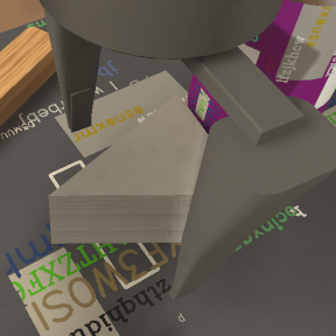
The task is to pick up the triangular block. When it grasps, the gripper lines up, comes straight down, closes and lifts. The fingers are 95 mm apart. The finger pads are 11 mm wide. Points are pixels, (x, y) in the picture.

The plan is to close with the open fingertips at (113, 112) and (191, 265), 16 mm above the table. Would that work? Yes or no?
Yes
